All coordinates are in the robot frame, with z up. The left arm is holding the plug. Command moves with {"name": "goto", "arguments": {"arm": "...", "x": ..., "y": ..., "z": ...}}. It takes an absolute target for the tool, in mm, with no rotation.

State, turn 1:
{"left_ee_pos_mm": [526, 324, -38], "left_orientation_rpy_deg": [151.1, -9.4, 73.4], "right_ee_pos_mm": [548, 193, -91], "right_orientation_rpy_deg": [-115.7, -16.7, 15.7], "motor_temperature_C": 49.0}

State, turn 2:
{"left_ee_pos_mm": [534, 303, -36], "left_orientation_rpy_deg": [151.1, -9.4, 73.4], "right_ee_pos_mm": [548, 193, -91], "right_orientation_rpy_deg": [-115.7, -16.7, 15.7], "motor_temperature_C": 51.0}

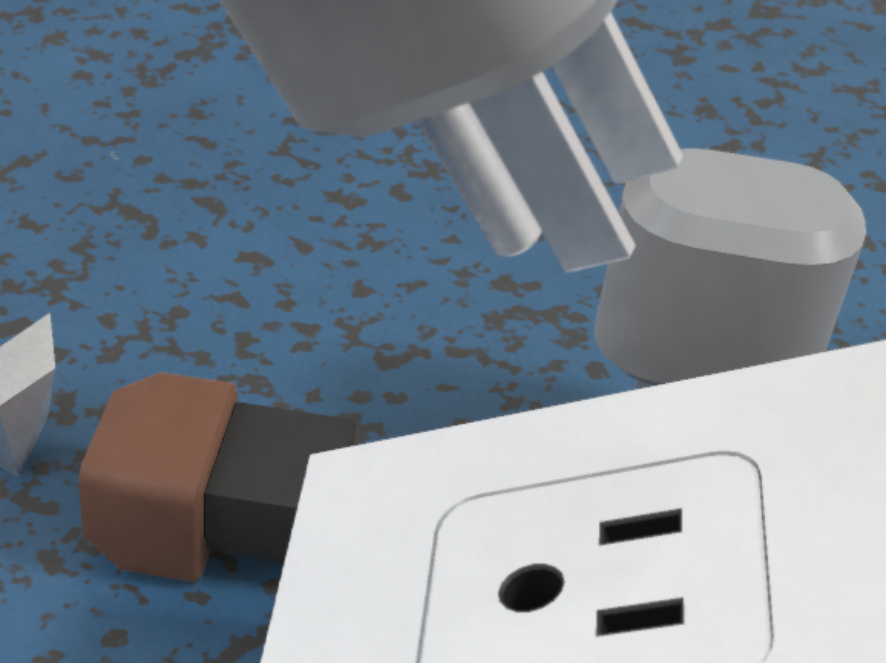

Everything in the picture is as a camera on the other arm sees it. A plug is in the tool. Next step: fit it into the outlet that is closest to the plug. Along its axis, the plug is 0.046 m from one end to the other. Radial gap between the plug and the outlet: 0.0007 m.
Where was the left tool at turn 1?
[526, 324, -38]
